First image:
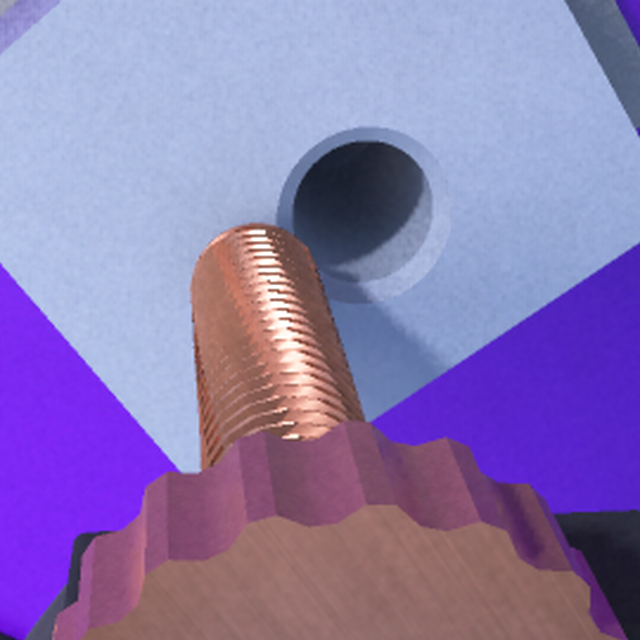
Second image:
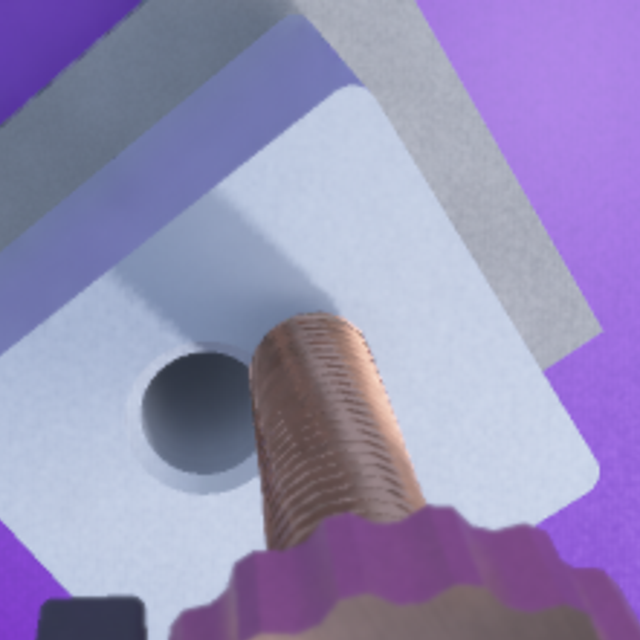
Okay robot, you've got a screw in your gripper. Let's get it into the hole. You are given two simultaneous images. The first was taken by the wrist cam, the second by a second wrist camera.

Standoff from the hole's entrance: 2.4 mm
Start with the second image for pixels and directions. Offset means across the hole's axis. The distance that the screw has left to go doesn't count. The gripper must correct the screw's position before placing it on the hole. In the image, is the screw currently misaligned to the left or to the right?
To the right
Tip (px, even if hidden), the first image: [254, 285]
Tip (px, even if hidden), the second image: [311, 372]
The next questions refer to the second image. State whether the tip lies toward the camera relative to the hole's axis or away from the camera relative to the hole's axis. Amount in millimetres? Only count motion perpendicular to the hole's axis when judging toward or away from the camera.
Toward, 4.4 mm
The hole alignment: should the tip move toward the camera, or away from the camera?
Away
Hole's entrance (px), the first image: [364, 218]
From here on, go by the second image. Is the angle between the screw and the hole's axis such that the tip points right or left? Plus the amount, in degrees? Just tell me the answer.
Right, 1°
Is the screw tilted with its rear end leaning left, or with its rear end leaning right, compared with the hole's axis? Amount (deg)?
Left, 1°
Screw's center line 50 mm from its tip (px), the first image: [290, 479]
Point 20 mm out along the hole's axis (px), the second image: [211, 486]
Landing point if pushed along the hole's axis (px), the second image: [309, 365]
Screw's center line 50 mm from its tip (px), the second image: [353, 560]
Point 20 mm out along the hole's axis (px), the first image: [384, 274]
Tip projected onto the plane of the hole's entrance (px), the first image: [253, 278]
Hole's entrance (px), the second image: [205, 420]
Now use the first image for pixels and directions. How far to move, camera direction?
3.6 mm toward the camera.
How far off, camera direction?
3.6 mm too far from the camera.
